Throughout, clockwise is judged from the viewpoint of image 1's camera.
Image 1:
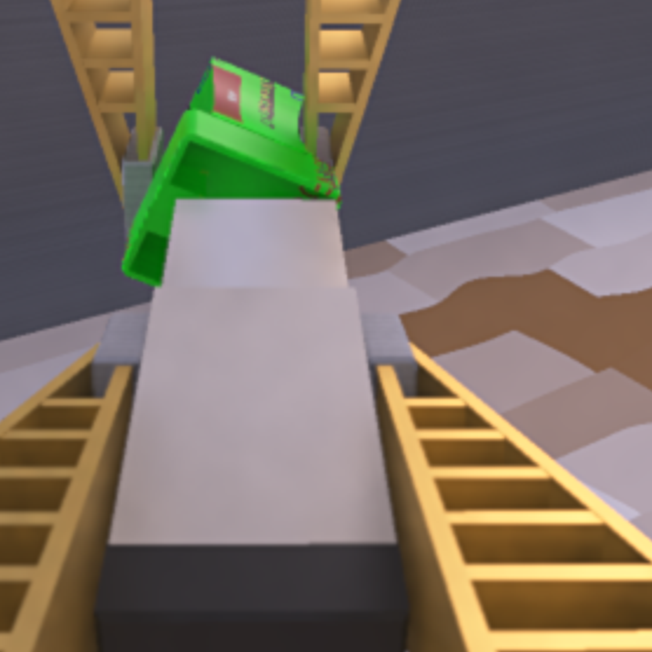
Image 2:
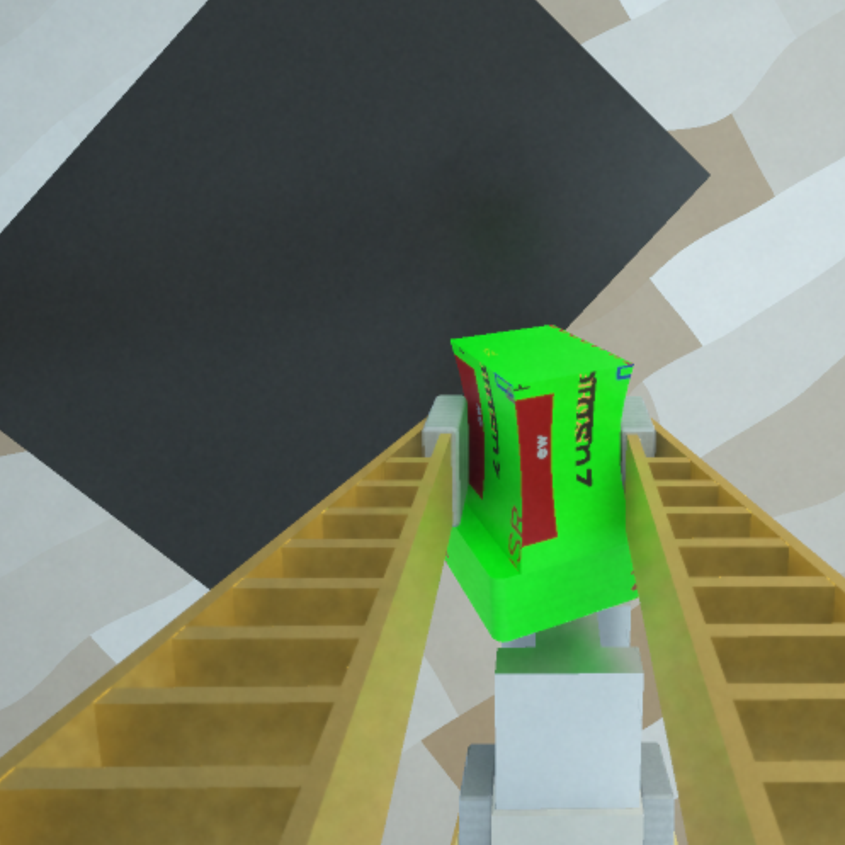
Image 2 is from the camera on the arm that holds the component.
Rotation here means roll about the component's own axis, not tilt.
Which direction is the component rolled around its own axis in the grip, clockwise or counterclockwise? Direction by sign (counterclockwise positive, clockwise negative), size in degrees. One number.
-25
